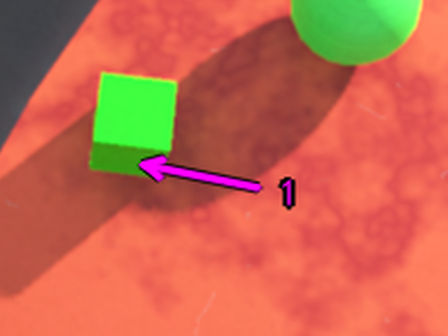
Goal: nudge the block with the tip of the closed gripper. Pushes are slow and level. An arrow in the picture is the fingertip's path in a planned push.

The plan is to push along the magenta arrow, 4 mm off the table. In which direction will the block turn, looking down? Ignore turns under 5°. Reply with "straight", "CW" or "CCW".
CW
